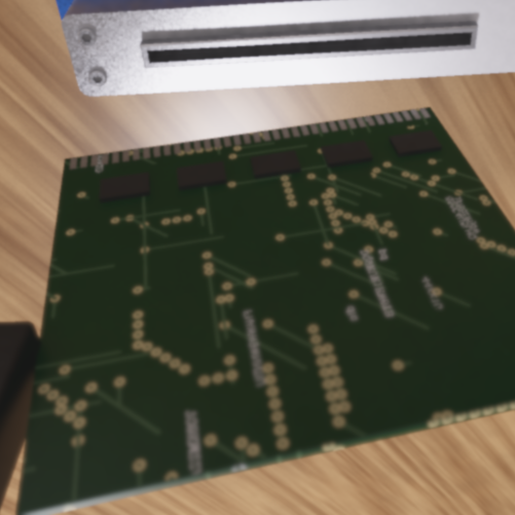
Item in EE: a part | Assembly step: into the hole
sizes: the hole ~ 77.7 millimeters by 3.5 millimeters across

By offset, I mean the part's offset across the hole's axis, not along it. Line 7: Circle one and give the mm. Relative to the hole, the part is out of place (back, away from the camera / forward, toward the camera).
Back, away from the camera, 4.2 mm

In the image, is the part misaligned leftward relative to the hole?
Yes

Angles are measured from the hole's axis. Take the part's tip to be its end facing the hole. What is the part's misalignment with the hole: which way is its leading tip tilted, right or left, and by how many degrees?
Left, 10 degrees
